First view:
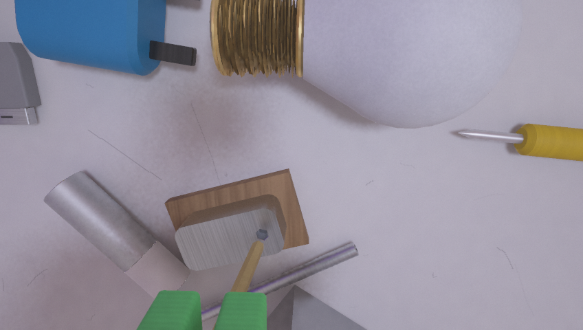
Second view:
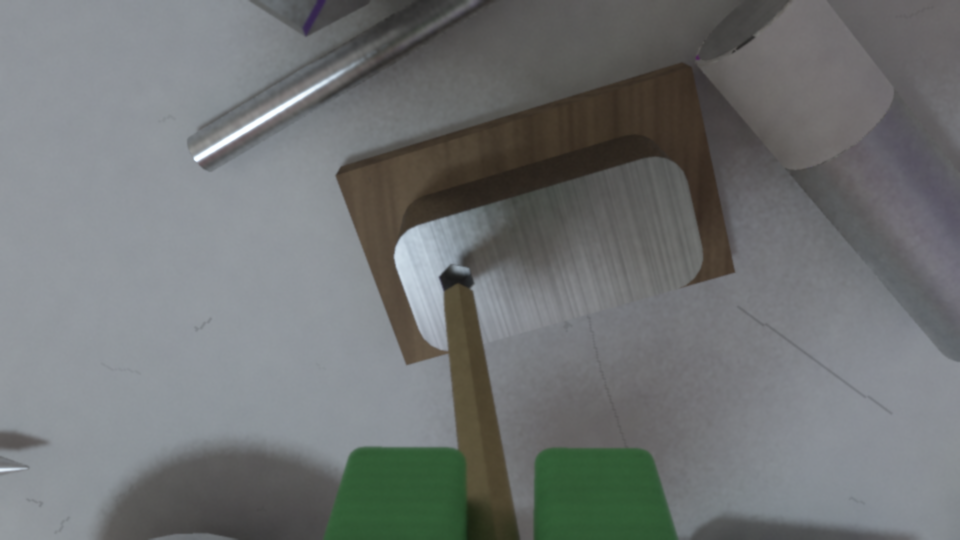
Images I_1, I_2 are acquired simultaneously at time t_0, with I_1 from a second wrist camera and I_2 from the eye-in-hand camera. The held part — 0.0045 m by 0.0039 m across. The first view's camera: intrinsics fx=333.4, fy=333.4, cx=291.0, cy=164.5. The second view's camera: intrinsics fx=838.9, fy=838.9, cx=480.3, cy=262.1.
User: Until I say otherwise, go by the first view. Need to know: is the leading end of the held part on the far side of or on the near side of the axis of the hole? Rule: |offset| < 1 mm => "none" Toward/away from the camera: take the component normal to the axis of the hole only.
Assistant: none
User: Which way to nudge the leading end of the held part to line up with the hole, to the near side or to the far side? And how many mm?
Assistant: 0.5 mm to the near side
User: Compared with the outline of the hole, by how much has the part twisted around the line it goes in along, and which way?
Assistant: Clockwise, 16°.
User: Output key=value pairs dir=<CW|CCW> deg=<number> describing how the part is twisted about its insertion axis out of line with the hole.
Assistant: dir=CW deg=16
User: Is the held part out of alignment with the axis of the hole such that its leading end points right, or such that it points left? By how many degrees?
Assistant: 4° right
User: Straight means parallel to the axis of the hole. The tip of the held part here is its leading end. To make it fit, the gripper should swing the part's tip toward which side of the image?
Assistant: Left
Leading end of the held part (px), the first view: (258, 245)
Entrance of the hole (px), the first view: (262, 234)
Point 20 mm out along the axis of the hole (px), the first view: (253, 263)
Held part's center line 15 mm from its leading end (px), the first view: (248, 268)
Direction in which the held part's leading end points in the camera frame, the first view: [0.12, -0.26, 0.96]
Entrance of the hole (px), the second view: (456, 280)
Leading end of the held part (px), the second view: (458, 298)
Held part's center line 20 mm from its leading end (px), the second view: (468, 370)
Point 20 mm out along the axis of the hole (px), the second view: (455, 342)
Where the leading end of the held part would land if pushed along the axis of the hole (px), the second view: (458, 277)
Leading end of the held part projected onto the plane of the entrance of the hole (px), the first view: (261, 235)
